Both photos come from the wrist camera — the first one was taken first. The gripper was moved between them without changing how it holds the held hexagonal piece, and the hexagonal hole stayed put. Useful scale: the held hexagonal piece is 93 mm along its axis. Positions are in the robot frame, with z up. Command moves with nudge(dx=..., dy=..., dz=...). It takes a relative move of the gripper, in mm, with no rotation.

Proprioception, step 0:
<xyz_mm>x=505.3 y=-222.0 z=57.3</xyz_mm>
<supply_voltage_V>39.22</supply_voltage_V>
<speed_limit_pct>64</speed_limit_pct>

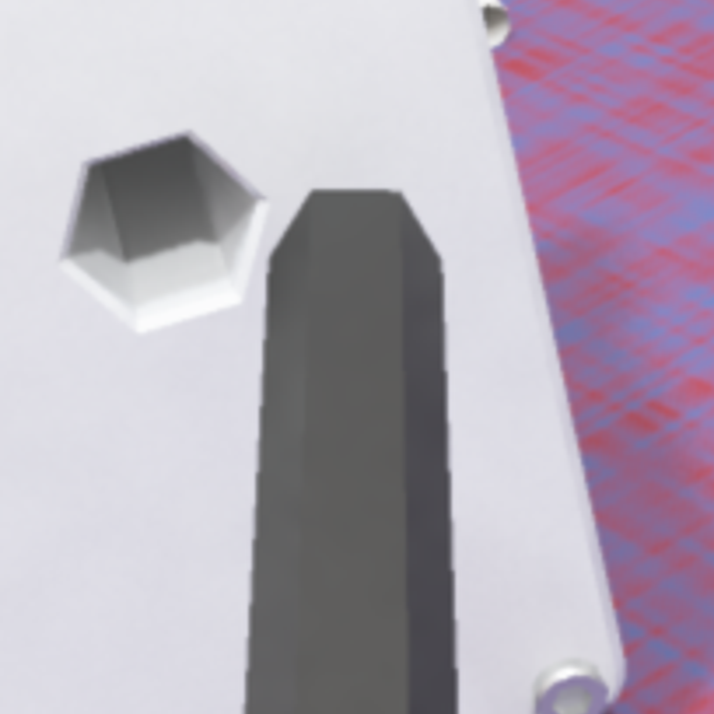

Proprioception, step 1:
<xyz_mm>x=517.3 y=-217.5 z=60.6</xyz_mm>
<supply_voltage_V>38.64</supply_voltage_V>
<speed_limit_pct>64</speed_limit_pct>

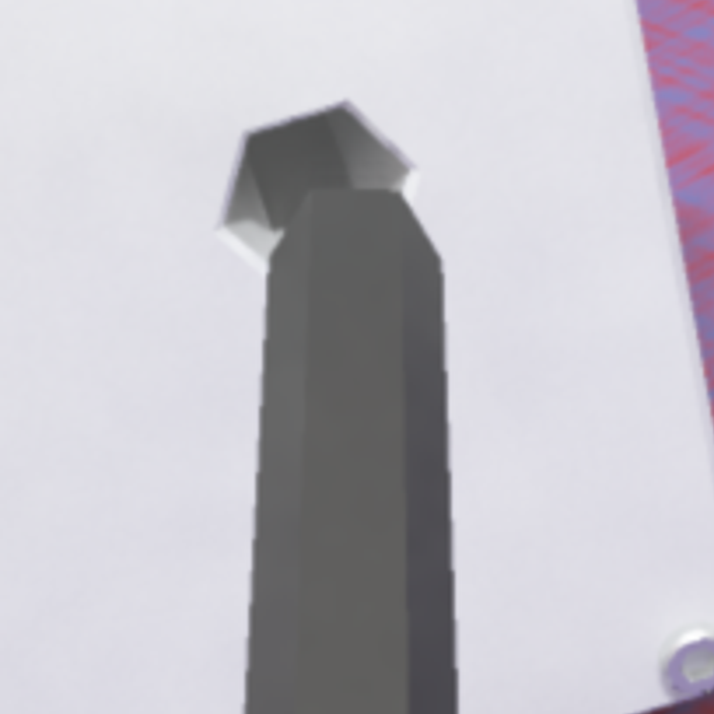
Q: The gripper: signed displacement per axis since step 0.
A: x=12.0 y=4.5 z=3.3
